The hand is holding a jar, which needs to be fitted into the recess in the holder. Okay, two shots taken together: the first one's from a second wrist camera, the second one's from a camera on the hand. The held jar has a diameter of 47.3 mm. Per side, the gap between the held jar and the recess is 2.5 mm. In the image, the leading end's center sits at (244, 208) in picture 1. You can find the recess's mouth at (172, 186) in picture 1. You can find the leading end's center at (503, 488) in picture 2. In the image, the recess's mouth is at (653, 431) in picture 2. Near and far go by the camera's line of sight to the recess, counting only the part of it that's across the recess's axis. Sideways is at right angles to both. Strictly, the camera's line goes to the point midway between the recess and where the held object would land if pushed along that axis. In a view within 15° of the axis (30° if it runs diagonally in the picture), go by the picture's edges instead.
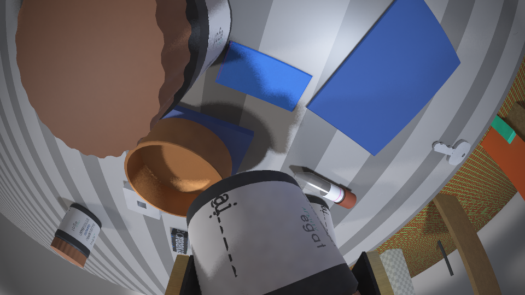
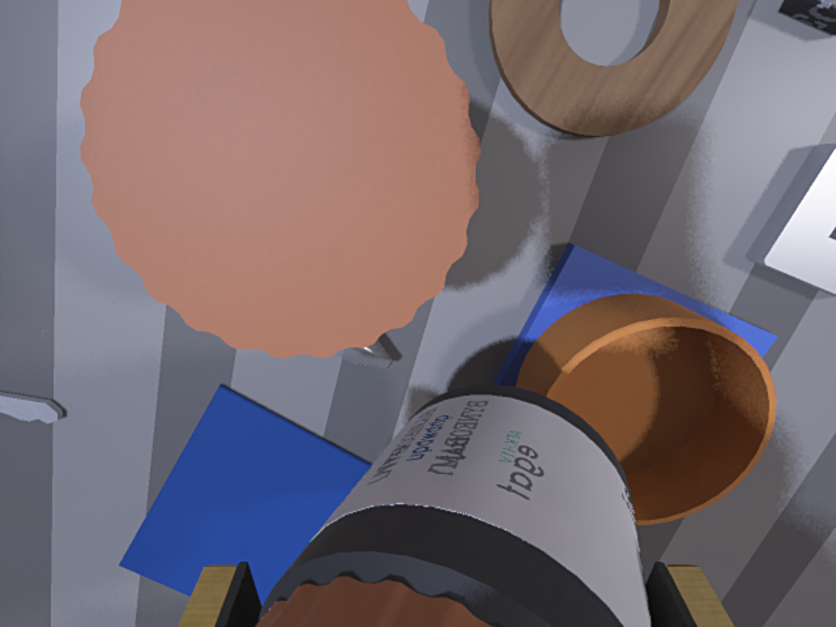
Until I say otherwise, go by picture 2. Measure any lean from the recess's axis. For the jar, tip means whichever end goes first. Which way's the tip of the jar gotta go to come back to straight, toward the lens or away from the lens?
Toward

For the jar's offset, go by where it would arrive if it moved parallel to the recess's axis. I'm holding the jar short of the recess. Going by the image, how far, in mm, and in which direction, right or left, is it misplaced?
34 mm, left
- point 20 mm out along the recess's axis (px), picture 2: (709, 492)
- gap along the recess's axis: 1.4 cm
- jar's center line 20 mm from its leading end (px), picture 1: (261, 251)
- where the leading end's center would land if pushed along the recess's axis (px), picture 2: (492, 447)
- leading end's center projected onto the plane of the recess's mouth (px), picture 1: (246, 183)
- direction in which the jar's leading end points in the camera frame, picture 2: [0.36, -0.24, 0.90]

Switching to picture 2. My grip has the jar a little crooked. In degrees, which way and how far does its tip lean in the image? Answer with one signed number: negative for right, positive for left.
-16°

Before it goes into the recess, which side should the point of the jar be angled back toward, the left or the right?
It should be angled back toward the left.
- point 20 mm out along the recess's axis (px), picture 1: (160, 220)
